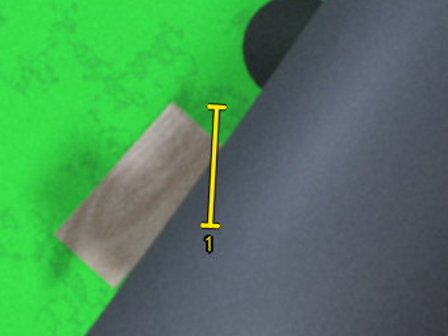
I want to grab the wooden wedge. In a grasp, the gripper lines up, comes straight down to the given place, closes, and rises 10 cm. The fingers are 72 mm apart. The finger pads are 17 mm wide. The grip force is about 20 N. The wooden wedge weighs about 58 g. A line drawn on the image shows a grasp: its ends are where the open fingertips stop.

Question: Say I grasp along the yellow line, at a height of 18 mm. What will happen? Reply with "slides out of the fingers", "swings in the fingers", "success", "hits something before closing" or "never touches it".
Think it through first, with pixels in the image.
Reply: Open fingertips: (210, 225) and (216, 107)
Way in: clear.
The fingers overlap it by 15 mm from their tips.
They meet a corner or a slope.
That's too steep for friction to hold.
Answer: slides out of the fingers
